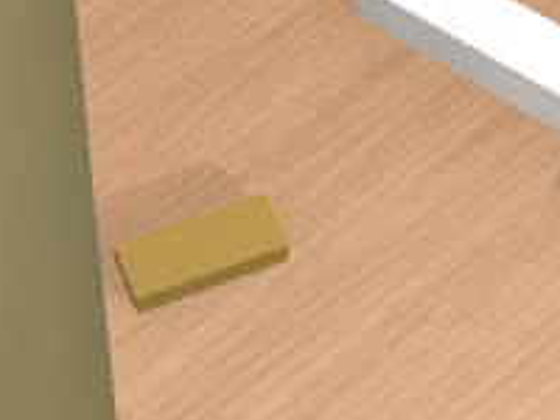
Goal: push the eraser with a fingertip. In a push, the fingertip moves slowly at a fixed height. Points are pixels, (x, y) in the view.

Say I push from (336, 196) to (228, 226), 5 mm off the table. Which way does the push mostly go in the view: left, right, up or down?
left

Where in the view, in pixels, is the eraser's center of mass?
(201, 252)

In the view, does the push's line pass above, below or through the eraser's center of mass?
Above it

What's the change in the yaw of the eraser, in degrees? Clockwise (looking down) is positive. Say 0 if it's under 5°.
-9
